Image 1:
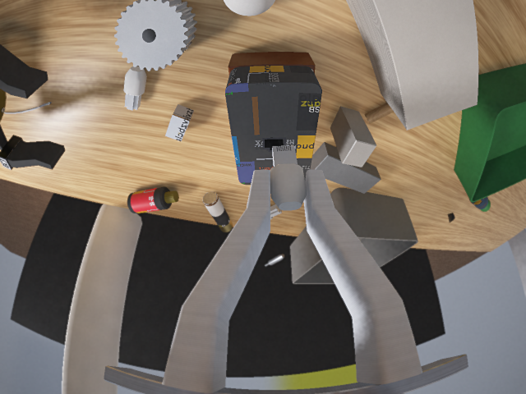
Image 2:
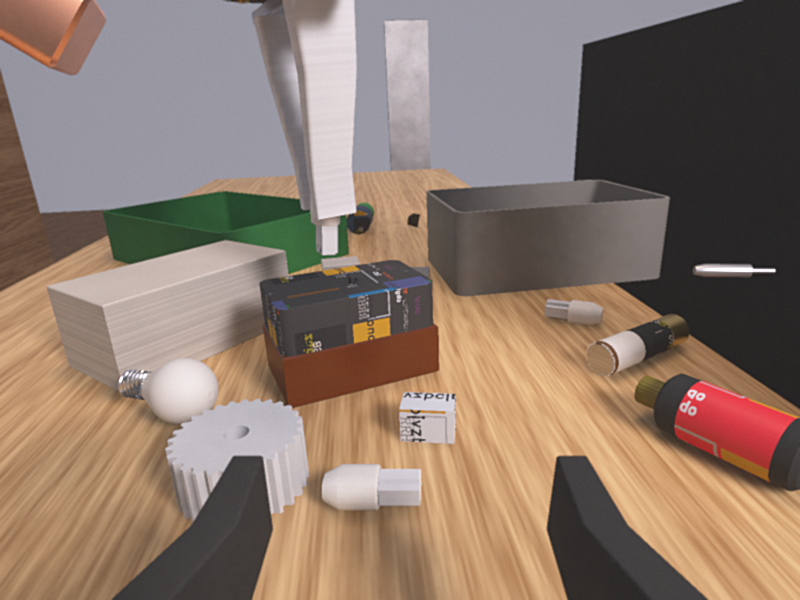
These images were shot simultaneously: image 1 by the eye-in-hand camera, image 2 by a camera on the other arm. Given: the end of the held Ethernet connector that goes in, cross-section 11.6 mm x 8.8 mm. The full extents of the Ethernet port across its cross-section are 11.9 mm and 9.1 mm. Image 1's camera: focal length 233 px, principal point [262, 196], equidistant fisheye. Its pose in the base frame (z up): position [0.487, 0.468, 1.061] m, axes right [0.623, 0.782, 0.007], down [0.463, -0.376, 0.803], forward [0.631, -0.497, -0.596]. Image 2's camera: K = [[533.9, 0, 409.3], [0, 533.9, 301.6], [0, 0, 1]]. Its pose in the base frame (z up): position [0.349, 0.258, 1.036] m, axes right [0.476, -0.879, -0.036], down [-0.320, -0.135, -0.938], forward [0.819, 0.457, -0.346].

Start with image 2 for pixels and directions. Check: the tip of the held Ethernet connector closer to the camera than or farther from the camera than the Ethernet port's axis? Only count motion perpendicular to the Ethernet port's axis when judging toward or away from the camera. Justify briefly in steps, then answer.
Image 2: leading end at [325, 252], Ethernet port at [346, 280]
Image 1: leading end at [283, 149], Ethernet port at [274, 143]
Let g be the gap along the axis, d the offset away from image 2's camera, and s the offset to the right in image 2
s ≈ -9.1 mm
In image 2 it looks 15.0 mm out along the axis: 0.95 g + 0.3 d + 0.01 s = 15.0
In image 1 it looks 4.6 mm across the axis (right is positive): 0.95 d - 0.33 s = 4.6
Solving: g = 15.4 mm, d = 1.7 mm
Answer: Farther
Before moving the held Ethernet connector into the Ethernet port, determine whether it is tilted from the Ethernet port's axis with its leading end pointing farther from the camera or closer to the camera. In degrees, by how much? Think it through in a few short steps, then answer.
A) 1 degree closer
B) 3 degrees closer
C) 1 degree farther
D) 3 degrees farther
If it were straight, the held Ethernet connector would be seen about 76° from end-on
It's seen about 79° from end-on
Its tail end leans 79 - 76 = 3° farther from the camera, so its leading end points closer to the camera
Answer: B
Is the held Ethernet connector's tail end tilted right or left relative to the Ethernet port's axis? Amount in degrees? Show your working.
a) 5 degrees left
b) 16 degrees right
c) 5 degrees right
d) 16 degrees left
Leading end at [325, 252]
10 mm back along its center line: [325, 233]
If it were straight, that would be at [323, 233]
The difference has a component of 1.6 px right
At about 2.0 px/mm, that's 1.6 / 2.0 = 0.8 mm
Its tail end leans asin(0.8 / 10) = 5° that way, so its leading end points left
Answer: c
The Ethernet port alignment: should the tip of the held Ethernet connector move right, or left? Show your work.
Leading end at [325, 252], Ethernet port at [346, 280]
Gap along the axis ≈ 15.2 mm
Pushed straight in, it lands at [328, 281]
Its miss has a component of 17.7 px left
Scale that way ≈ 1.94 px/mm
Offset = 17.7 / 1.94 = 9.1 mm
Answer: Right
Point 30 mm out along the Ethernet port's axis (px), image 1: [276, 180]
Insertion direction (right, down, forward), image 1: [-0.01, -0.80, 0.60]
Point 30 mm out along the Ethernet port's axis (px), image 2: [341, 223]
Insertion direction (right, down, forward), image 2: [0.04, 0.94, 0.35]
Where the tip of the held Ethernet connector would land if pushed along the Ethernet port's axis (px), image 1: [281, 132]
